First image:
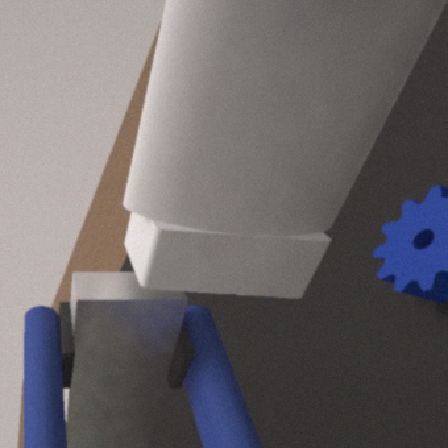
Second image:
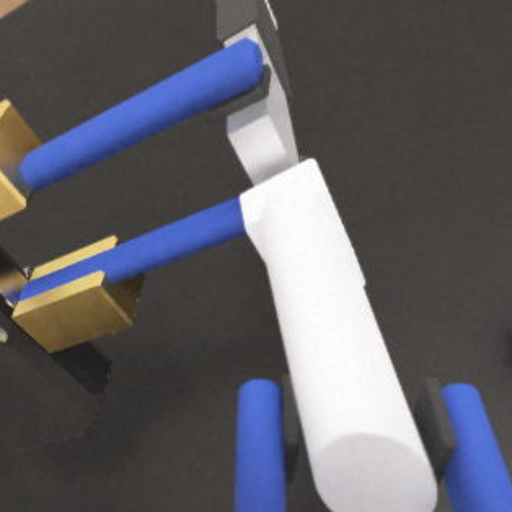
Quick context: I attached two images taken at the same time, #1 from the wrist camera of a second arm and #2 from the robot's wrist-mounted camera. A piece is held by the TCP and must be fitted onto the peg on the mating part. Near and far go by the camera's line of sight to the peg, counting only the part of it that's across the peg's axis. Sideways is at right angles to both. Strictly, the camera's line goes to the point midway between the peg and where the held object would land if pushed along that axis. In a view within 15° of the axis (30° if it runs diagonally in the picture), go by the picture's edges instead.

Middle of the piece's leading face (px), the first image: (206, 269)
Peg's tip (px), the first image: (128, 285)
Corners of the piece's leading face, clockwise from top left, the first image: (123, 242), (261, 252), (303, 300), (140, 289)
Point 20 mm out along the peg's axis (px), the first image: (144, 190)
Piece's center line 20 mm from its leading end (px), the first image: (243, 167)
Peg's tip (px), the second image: (268, 168)
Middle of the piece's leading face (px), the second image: (300, 227)
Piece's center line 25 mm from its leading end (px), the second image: (321, 297)
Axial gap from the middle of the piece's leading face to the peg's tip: 0.0033 m
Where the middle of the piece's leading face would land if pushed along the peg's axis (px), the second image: (298, 219)
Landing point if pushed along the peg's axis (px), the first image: (202, 282)
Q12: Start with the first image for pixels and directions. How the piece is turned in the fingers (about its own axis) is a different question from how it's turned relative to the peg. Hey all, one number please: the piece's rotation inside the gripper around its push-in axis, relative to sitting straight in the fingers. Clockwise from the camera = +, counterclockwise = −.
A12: -27°
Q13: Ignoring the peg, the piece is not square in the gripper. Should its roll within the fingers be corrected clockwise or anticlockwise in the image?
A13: Clockwise
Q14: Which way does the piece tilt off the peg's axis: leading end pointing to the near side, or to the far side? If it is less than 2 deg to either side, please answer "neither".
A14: Near side
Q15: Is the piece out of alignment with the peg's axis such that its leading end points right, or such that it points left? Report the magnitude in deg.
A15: 3 deg left
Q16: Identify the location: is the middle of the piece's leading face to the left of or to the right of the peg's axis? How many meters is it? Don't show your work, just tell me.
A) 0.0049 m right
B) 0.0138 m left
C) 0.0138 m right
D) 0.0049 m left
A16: C
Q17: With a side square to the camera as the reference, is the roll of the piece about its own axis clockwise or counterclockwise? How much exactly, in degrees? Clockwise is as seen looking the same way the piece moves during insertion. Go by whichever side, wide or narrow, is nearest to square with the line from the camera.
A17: 27 deg counterclockwise
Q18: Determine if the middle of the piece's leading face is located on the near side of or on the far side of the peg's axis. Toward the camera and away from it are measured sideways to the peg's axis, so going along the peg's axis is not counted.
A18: Far side
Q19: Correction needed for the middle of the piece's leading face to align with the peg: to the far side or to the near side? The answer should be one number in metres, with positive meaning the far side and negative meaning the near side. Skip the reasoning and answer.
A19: -0.0062
